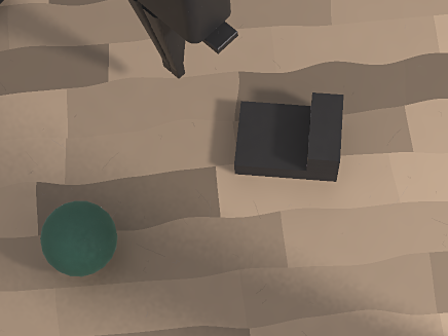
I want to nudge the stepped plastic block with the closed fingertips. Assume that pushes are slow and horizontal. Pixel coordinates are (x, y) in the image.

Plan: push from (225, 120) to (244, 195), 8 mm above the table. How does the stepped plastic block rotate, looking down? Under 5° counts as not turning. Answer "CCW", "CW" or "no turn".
CCW
